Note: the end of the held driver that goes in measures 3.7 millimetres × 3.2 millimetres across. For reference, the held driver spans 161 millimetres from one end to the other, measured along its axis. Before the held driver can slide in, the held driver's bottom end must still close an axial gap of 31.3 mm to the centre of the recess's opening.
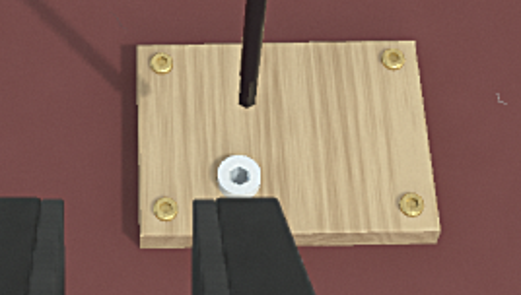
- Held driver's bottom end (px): (246, 100)
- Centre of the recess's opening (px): (239, 174)
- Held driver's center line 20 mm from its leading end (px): (251, 45)
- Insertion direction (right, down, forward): [0.02, 0.55, 0.84]
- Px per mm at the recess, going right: 4.8
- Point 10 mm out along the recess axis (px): (241, 152)
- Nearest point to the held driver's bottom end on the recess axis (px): (246, 101)
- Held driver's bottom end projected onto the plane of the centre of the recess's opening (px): (239, 174)
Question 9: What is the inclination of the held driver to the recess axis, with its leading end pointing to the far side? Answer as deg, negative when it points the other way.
0
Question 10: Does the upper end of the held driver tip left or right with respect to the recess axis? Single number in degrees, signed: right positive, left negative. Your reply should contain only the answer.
0
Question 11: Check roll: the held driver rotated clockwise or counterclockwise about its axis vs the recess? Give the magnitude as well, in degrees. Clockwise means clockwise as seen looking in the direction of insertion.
Can't tell exactly from this view: probably between 8° clockwise and 22° counterclockwise. A closer look or another angle would help.
